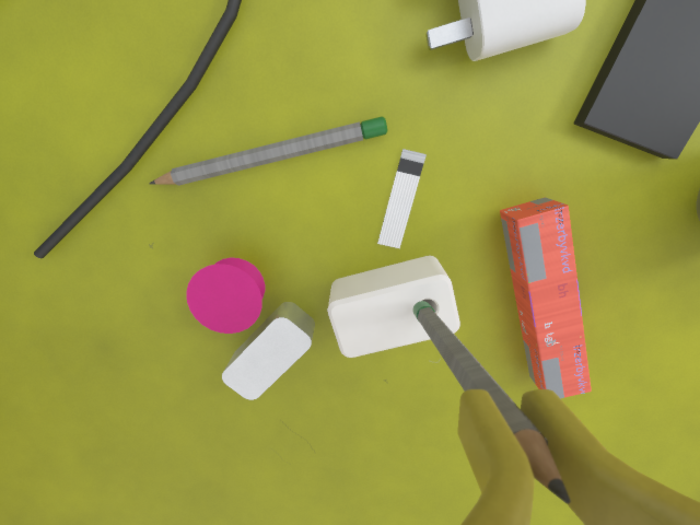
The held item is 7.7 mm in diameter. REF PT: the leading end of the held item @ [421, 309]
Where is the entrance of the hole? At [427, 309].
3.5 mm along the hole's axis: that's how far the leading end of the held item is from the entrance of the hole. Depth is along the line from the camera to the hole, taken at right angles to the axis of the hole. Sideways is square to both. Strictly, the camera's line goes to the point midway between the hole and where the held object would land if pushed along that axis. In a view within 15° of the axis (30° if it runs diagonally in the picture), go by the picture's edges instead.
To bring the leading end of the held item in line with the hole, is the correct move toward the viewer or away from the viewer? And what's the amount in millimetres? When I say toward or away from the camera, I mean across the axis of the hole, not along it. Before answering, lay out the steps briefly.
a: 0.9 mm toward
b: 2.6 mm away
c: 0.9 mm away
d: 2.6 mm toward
Leading end at [421, 309], hole at [427, 309]
Gap along the axis ≈ 3.5 mm
Pushed straight in, it lands at [420, 305]
Its miss has a component of 5.5 px toward the viewer
Scale that way ≈ 2.1 px/mm
Offset = 5.5 / 2.1 = 2.6 mm
Answer: b

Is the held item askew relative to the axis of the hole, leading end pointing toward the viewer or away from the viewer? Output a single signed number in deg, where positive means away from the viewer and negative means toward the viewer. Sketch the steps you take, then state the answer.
If it were straight, the held item would be seen about 27° from end-on
It's seen about 17° from end-on
Its tail end leans 27 - 17 = 10° toward the viewer, so its leading end points away from the viewer
Answer: 10

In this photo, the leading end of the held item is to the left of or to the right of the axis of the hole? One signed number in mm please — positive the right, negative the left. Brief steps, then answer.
Leading end at [421, 309], hole at [427, 309]
Gap along the axis ≈ 3.5 mm
Pushed straight in, it lands at [420, 305]
Its miss has a component of 5.2 px to the left
Scale that way ≈ 2.34 px/mm
Offset = 5.2 / 2.34 = 2.2 mm
Answer: -2.2

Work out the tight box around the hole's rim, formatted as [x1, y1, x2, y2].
[416, 299, 437, 318]

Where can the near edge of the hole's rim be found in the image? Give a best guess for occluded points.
[423, 300]

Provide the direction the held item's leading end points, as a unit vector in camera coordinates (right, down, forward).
[0.00, -0.12, 0.99]

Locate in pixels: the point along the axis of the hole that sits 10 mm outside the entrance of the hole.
[431, 319]

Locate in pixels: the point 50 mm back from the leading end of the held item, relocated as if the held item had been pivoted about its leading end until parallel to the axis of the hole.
[448, 381]
